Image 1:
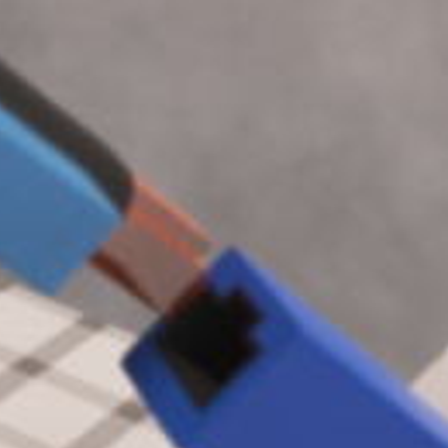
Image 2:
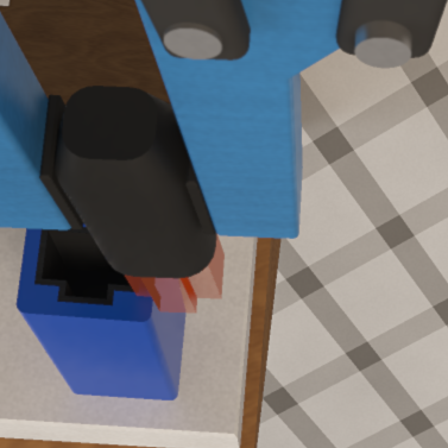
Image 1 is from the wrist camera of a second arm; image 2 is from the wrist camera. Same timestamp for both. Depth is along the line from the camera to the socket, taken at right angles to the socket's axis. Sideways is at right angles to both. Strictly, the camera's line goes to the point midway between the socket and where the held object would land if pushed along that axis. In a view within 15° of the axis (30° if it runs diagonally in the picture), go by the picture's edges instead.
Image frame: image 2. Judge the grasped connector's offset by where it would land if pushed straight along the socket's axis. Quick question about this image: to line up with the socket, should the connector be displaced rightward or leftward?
It should be displaced leftward.
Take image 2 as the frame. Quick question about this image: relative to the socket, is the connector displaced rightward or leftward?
It's displaced rightward.
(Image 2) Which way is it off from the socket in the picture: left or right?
Right
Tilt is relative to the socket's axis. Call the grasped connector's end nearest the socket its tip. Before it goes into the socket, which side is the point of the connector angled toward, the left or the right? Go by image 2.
It's angled toward the right.
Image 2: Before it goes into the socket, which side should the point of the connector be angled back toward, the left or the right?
It should be angled back toward the left.
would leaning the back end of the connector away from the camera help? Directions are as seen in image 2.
no
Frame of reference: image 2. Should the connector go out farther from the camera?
Yes
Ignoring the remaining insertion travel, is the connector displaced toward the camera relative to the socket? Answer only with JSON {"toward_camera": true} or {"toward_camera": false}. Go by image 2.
{"toward_camera": true}
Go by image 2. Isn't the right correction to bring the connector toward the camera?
No
